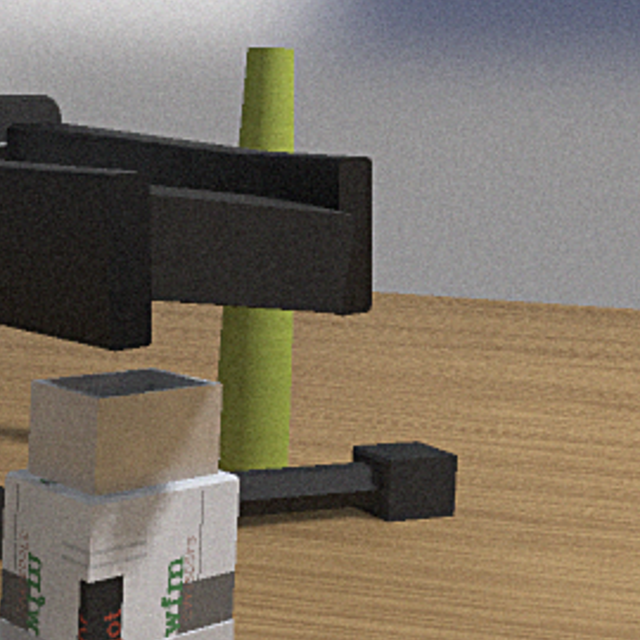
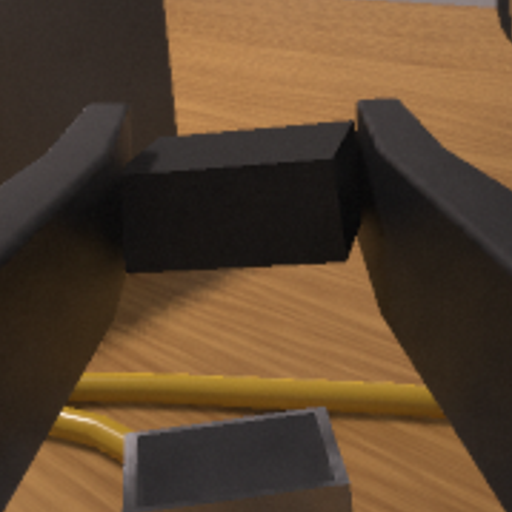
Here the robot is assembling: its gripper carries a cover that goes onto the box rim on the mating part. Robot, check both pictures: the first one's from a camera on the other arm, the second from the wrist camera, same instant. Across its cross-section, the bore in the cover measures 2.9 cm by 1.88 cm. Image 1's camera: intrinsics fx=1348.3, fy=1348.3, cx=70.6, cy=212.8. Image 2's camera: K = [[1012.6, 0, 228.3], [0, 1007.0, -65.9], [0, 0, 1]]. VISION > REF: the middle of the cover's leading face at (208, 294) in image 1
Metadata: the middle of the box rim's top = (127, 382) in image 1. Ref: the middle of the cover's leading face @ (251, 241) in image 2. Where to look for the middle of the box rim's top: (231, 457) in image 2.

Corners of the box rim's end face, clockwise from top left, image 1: (31, 380), (153, 367), (222, 383), (98, 398)
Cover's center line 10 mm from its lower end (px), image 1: (217, 226)
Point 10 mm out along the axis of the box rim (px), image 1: (130, 321)
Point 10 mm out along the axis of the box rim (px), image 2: (223, 381)
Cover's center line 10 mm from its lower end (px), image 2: (241, 175)
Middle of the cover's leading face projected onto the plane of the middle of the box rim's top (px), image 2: (262, 355)
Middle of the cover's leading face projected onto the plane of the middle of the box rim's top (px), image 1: (202, 413)

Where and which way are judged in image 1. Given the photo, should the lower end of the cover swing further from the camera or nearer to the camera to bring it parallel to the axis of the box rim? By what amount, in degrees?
Nearer, 1 degree

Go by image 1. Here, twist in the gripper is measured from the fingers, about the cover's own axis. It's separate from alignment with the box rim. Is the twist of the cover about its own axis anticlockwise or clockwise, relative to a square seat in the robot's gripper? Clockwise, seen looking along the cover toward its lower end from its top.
Clockwise

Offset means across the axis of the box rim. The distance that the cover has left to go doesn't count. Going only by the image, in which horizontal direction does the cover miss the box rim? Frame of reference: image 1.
Rightward

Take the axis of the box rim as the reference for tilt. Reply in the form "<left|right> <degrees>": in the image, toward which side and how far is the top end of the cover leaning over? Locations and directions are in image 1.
right 5

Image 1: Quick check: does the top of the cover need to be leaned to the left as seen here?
Yes.

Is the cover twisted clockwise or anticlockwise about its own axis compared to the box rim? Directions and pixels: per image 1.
Clockwise

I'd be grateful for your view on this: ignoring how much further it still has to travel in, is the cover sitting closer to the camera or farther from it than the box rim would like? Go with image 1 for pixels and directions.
closer

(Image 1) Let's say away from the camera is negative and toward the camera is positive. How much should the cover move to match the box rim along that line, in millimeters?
-22.3 mm

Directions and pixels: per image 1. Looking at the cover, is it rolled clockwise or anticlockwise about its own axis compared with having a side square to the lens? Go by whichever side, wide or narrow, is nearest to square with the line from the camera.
Anticlockwise
